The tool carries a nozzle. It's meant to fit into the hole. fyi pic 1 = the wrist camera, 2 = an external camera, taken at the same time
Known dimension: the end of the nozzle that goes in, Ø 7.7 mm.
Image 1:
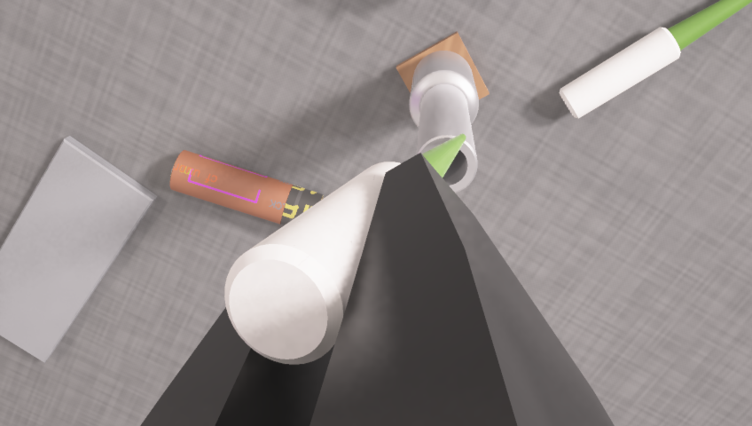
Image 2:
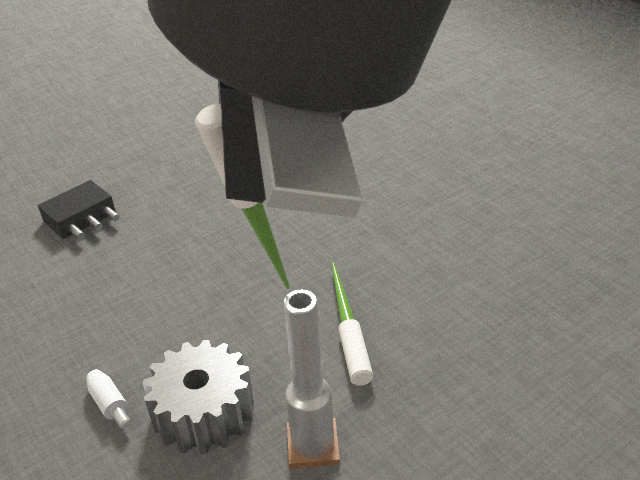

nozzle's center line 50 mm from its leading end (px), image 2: [247, 195]
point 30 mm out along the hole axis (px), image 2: [294, 237]
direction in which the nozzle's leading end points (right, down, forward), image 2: [0.23, 0.64, 0.73]
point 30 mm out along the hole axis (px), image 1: [448, 224]
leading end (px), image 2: [287, 287]
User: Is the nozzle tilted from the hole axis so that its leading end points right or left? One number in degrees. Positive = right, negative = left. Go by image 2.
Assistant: 11
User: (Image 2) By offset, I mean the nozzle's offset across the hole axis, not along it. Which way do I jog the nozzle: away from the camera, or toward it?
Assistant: toward
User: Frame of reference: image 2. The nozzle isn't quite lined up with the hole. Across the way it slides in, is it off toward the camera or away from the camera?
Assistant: away
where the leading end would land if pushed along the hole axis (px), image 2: [288, 291]
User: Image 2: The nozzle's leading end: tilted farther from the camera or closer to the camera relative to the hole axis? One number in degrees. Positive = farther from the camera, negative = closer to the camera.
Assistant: 8
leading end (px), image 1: [462, 137]
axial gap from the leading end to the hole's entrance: 0.0018 m
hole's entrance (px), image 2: [300, 300]
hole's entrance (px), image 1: [446, 165]
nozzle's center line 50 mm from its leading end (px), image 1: [391, 203]
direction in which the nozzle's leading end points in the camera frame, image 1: [0.30, -0.27, 0.91]
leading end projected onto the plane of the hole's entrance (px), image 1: [461, 135]
